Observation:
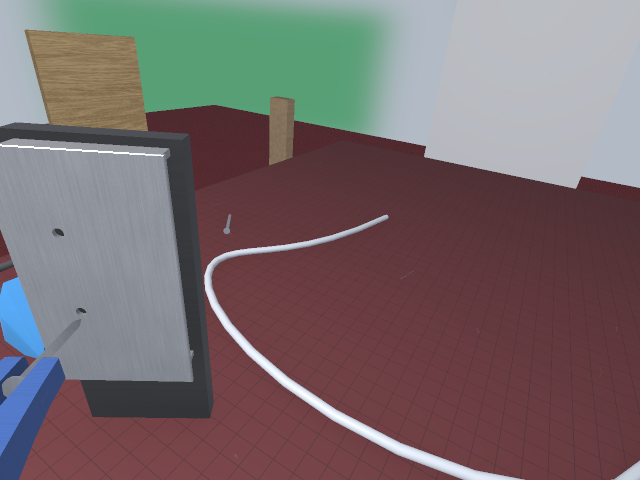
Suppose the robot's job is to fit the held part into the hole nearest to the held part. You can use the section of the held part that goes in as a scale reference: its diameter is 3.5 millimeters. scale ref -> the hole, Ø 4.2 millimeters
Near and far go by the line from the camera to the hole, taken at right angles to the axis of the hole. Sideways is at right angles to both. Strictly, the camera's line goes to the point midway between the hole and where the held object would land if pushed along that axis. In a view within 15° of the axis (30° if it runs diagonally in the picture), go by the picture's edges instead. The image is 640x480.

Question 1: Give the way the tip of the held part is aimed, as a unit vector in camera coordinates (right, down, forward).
[-0.21, -0.24, 0.95]

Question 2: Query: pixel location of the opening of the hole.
(81, 311)

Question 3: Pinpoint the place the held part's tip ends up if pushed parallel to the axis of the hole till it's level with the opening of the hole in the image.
(82, 316)

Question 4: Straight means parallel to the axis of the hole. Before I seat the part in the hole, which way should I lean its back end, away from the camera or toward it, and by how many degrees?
Away from the camera, by 16.9 degrees.

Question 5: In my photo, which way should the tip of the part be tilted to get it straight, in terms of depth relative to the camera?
Toward the camera

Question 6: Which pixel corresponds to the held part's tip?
(80, 319)

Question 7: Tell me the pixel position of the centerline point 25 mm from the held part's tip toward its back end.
(52, 349)

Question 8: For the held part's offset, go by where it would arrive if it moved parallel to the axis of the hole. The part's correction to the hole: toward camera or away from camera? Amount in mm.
Toward camera, 2.2 mm.

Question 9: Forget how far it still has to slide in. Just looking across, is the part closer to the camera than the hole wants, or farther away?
farther away

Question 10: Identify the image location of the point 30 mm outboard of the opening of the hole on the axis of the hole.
(36, 365)

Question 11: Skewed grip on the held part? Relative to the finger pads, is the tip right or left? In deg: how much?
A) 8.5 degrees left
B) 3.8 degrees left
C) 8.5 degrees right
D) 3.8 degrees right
A

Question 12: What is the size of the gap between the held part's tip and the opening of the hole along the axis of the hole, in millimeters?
1.7 mm

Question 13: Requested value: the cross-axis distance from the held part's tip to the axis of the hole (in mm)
2.8 mm
